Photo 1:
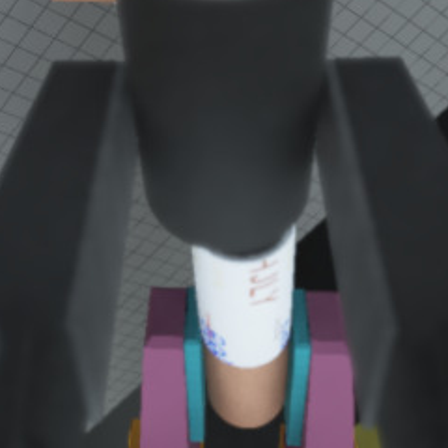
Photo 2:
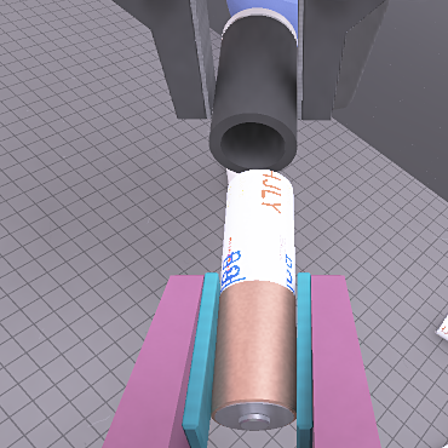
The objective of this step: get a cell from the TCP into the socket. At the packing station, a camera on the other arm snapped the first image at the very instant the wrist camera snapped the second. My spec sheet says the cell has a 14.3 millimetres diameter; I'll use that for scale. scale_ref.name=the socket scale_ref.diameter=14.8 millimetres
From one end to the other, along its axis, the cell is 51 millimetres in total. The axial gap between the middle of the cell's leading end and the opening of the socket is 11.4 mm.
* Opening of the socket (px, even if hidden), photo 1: [226, 176]
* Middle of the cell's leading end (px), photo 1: [241, 214]
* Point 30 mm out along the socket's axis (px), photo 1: [228, 297]
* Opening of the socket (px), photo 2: [253, 146]
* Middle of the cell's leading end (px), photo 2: [260, 191]
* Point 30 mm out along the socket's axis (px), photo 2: [246, 257]
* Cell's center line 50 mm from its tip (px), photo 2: [254, 417]
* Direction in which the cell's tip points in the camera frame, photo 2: [-0.02, -0.80, 0.60]
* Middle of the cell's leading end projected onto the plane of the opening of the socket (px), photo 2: [262, 153]
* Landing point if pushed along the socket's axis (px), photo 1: [242, 162]
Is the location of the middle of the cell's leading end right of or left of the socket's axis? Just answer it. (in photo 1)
Right
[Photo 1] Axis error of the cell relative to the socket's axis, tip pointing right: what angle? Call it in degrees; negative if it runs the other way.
-1
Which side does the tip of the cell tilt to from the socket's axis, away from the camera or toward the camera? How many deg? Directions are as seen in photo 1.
Away, 3°
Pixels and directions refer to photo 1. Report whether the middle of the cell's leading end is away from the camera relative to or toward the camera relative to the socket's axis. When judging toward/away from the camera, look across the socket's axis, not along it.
Away
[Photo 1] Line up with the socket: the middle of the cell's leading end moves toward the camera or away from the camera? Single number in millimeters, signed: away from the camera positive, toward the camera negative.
-2
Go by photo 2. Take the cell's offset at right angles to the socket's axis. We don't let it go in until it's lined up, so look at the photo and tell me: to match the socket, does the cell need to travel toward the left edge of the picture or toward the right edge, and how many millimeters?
Toward the left edge, 2 mm
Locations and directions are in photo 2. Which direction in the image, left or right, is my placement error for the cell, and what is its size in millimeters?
Right, 2 mm
